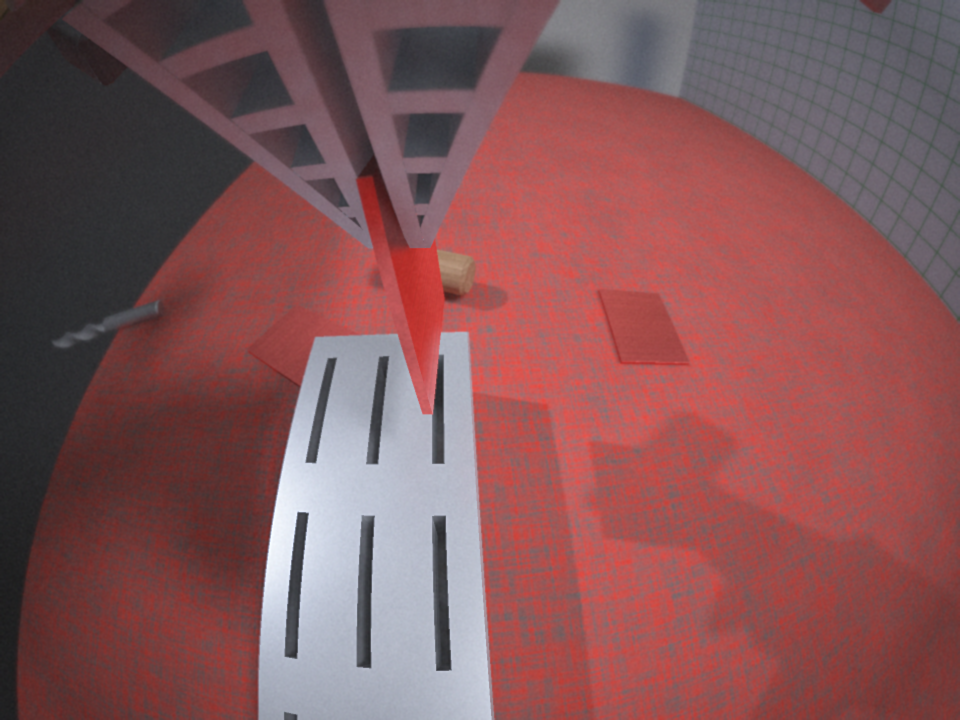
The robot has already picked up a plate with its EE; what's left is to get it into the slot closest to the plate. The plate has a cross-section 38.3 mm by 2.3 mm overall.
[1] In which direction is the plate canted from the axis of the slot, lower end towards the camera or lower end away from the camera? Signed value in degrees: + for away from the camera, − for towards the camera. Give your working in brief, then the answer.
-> Lower end at (434, 350)
20 mm back along its center line: (421, 287)
If it were straight, that would be at (429, 287)
The difference has a component of 0.9 px away from the camera
At about 2.89 px/mm, that's 0.9 / 2.89 = 0.3 mm
Its top leans asin(0.3 / 20) = 1° that way, so its lower end points towards the camera
=> -1

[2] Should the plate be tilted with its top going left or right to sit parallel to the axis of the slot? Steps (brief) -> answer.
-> Lower end at (434, 350)
20 mm back along its center line: (421, 287)
If it were straight, that would be at (429, 287)
The difference has a component of 7.9 px left
At about 4.67 px/mm, that's 7.9 / 4.67 = 1.7 mm
Its top leans asin(1.7 / 20) = 5° that way, so its lower end points right
=> Right

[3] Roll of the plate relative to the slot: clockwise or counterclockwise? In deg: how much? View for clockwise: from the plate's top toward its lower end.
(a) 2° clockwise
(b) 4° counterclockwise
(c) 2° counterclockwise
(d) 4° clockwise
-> d

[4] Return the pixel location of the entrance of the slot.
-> (438, 404)

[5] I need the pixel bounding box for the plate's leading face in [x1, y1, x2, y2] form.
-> [422, 300, 444, 415]

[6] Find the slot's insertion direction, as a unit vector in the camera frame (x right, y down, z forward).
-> [-0.03, 0.65, 0.76]

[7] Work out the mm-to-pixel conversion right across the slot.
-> 3.3

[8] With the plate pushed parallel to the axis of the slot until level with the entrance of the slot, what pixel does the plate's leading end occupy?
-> (439, 404)

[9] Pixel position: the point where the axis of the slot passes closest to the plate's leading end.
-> (432, 350)

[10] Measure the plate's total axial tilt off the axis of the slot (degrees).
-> 5°
